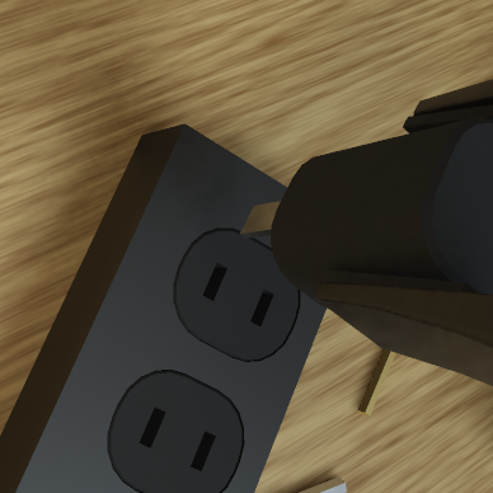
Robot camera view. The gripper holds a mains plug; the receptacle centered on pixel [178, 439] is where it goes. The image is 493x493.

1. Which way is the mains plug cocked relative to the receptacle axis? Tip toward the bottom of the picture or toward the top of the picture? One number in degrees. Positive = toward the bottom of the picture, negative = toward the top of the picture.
4
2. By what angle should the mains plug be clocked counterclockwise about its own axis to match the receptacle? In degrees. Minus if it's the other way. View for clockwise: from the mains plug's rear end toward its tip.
6
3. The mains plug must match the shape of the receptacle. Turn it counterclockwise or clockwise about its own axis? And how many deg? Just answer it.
6° counterclockwise
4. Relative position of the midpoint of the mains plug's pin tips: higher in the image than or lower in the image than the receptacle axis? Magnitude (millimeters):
41.0 mm higher
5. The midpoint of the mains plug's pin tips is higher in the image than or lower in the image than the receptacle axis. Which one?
Higher
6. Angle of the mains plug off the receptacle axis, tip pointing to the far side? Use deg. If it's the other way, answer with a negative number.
-1
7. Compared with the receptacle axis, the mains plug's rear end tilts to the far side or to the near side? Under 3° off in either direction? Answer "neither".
neither
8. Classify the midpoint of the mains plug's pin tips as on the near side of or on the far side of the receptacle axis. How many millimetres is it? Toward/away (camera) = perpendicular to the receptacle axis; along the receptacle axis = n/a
2.2 mm to the far side
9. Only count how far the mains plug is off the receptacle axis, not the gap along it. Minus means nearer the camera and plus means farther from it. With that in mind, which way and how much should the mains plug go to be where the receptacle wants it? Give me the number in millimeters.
-2.2 mm
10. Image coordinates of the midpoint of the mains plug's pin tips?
[273, 240]
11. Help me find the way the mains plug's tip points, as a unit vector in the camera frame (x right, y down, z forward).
[-0.45, 0.12, 0.89]
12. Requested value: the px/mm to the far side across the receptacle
4.4
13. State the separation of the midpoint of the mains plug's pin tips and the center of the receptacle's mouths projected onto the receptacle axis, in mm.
19.5
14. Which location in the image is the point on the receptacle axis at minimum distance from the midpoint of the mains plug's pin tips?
[226, 459]
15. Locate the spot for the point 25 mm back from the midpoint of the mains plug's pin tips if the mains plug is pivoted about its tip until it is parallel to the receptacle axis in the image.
[356, 239]
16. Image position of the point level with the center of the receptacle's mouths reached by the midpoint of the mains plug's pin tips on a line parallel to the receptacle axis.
[222, 241]
